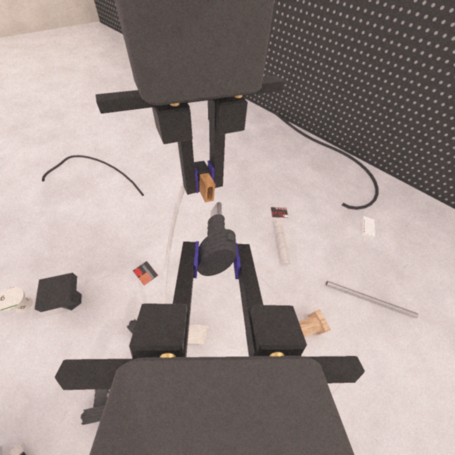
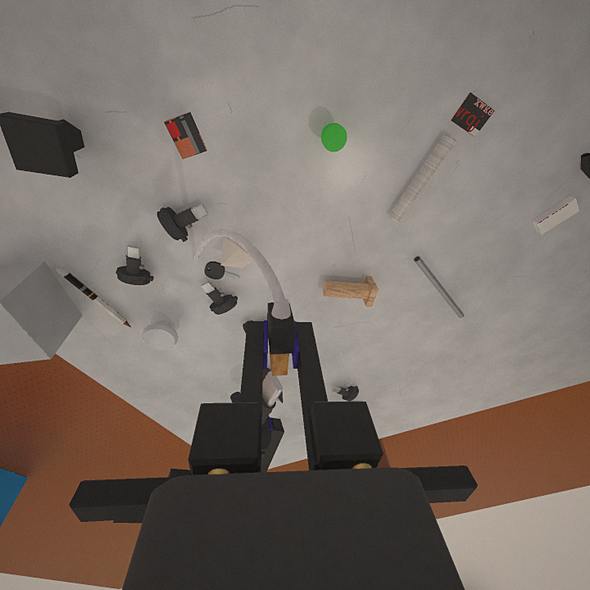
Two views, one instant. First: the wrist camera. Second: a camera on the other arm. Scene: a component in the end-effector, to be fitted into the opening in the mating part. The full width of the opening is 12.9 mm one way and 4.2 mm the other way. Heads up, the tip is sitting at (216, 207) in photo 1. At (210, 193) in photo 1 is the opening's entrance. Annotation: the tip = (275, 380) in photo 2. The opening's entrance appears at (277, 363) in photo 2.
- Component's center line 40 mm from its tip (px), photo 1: (216, 256)
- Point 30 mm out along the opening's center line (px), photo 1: (225, 222)
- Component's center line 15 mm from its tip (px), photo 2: (264, 399)
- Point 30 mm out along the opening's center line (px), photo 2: (275, 405)
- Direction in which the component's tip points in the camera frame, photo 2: [0.43, -0.79, -0.43]
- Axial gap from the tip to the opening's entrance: 13 mm
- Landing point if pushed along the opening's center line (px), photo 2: (276, 360)
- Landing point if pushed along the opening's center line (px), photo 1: (209, 195)
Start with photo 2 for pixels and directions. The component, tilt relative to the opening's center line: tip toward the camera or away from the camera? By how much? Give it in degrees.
Away, 2°
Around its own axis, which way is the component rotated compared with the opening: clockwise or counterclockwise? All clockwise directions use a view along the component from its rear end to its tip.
Clockwise
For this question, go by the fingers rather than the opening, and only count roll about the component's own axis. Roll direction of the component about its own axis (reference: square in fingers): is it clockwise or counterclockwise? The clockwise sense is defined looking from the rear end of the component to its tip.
Clockwise
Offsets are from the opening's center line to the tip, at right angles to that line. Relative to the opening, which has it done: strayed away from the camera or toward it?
away
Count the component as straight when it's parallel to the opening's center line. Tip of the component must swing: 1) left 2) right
1
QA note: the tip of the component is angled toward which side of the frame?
Right
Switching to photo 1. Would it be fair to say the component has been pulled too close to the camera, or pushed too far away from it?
pushed
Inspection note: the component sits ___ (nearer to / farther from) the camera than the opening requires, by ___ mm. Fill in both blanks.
Farther from, 2 mm
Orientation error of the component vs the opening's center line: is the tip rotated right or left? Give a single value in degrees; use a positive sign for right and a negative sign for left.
20
